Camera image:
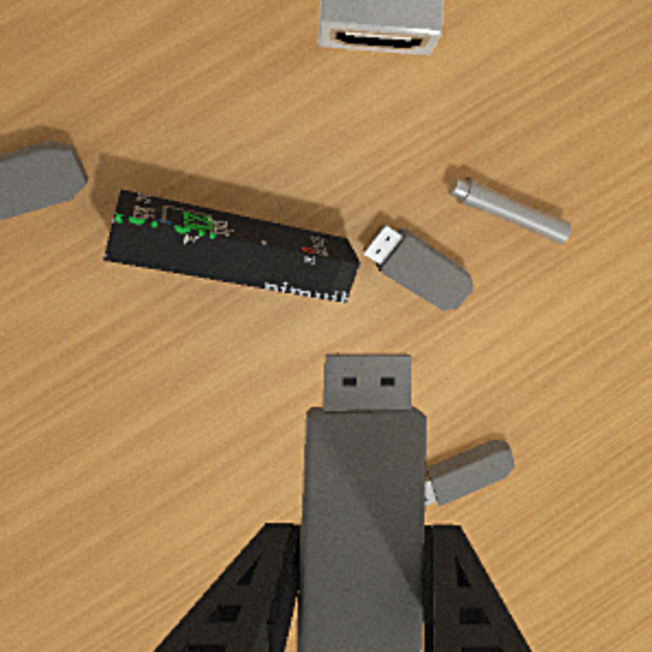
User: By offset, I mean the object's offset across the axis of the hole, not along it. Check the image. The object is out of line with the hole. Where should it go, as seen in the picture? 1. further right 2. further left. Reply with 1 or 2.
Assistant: 1

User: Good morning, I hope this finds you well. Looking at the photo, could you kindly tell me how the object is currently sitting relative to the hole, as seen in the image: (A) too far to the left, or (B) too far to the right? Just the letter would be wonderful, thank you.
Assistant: A

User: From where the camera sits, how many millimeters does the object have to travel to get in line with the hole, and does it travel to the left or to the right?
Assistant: 1 mm, to the right

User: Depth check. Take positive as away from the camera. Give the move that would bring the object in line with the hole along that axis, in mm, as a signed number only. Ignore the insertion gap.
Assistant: -3

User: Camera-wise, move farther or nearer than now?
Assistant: Nearer
